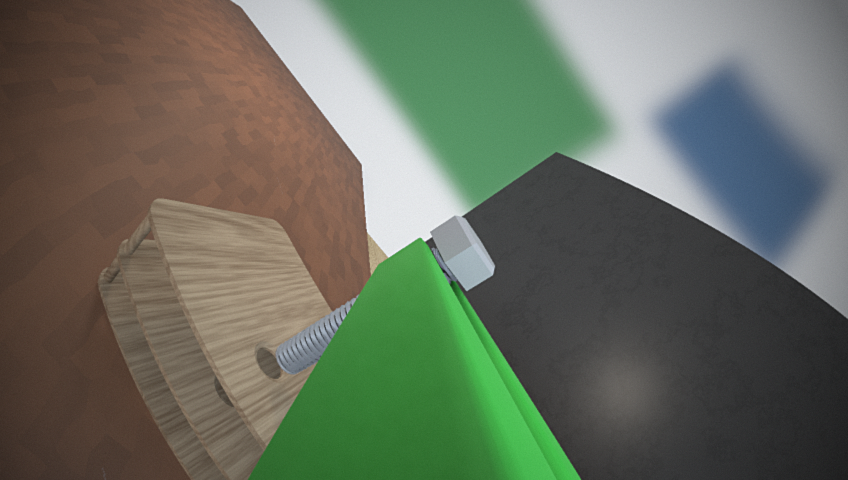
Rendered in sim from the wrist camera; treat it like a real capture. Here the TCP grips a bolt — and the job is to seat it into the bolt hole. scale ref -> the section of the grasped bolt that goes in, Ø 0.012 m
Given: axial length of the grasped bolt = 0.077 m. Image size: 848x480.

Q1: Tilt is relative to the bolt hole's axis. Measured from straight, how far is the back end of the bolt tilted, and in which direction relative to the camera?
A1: 6°, toward the camera
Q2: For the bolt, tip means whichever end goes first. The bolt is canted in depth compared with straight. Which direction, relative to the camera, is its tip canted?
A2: Away from the camera
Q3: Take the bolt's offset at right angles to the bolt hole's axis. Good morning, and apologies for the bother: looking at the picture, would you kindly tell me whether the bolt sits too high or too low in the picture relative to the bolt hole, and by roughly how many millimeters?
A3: Too low, by 2.4 mm
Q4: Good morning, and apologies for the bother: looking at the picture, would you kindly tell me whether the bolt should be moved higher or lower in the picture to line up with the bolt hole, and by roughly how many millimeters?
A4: Higher, by 2.4 mm
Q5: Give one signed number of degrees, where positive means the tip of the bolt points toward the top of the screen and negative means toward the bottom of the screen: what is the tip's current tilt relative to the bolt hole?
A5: 2
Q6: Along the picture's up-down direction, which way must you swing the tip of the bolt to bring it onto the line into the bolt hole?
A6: Downward
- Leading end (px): (287, 359)
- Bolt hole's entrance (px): (272, 361)
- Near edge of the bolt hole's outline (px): (263, 367)
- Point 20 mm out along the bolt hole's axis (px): (310, 336)
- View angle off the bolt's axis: 49°
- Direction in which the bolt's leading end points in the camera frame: [-0.82, 0.53, 0.21]
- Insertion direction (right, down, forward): [-0.82, 0.56, 0.11]
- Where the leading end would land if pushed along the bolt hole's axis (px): (275, 367)
